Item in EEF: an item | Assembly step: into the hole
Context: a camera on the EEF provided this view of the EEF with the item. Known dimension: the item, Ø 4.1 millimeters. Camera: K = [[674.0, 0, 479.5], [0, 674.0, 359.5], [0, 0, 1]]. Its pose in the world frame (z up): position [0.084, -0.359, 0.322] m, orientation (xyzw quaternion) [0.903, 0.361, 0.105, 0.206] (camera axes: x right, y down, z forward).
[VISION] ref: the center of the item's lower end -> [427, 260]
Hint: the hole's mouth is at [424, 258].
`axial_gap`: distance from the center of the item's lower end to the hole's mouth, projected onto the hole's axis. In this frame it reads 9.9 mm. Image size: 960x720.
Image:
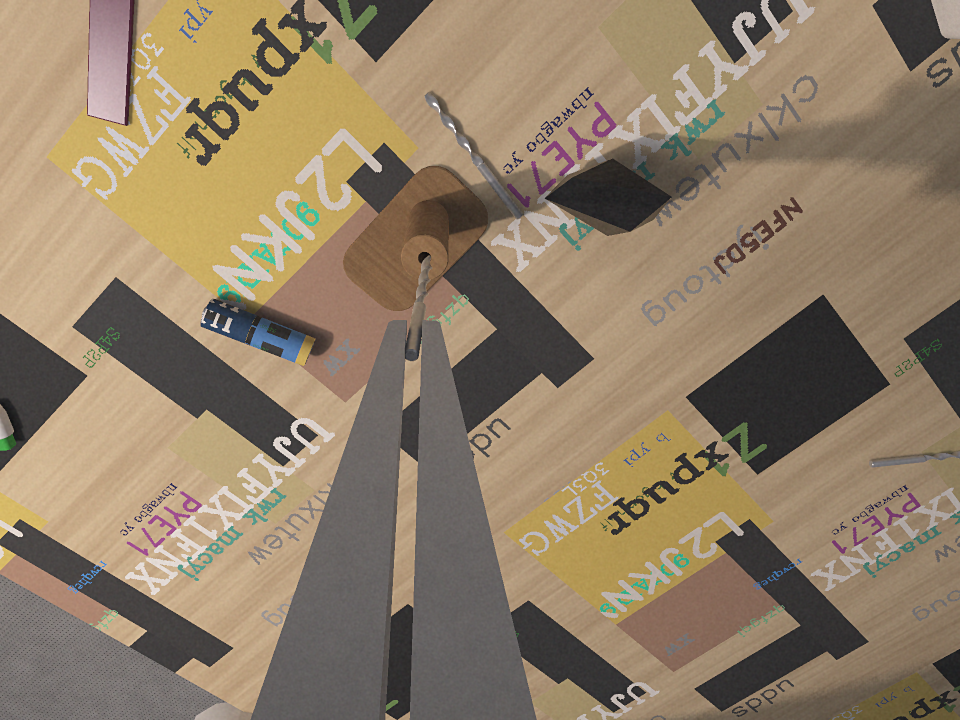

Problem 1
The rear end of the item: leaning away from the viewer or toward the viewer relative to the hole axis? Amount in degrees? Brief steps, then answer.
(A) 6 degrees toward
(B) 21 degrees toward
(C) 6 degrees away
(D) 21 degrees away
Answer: Leading end at [427, 260]
50 mm back along its center line: [416, 328]
If it were straight, that would be at [423, 314]
The difference has a component of 15.0 px away from the viewer
At about 3.12 px/mm, that's 15.0 / 3.12 = 4.8 mm
Its rear end leans asin(4.8 / 50) = 6° that way, so its leading end points toward the viewer
So: C
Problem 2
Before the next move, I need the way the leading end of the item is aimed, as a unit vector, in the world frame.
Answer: [-0.03, 0.10, -0.99]
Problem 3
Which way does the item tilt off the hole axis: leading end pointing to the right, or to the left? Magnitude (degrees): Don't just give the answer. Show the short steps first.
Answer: Leading end at [427, 260]
50 mm back along its center line: [416, 328]
If it were straight, that would be at [423, 314]
The difference has a component of 5.7 px to the left
At about 3.41 px/mm, that's 5.7 / 3.41 = 1.7 mm
Its rear end leans asin(1.7 / 50) = 2° that way, so its leading end points to the right
So: Right, 2 degrees
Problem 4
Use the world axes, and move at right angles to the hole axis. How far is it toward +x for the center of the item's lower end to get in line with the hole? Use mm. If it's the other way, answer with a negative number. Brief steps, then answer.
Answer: Move to the right ≈ -1.2 mm, along [0.80, 0.60, 0.00]
Move away from the viewer ≈ 2.5 mm, along [0.60, -0.80, 0.00]
x: -1.2 × 0.8 + 2.5 × 0.6 = 0.5 mm
So: +0.5
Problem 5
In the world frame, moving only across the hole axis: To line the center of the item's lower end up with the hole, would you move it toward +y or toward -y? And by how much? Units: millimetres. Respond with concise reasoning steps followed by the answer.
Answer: Move to the right ≈ -1.2 mm, along [0.80, 0.60, 0.00]
Move away from the viewer ≈ 2.5 mm, along [0.60, -0.80, 0.00]
y: -1.2 × 0.6 + 2.5 × -0.8 = -2.7 mm
So: -y, 2.7 mm
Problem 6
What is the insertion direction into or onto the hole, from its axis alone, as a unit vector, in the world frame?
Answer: [0.00, 0.00, -1.00]
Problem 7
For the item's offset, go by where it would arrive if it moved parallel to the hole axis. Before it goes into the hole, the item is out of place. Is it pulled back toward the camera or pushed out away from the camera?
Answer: Pulled back
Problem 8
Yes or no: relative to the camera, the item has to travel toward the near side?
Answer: No
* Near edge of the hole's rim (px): [425, 251]
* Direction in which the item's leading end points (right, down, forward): [0.00, -0.53, 0.85]
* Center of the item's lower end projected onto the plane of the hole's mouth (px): [428, 252]
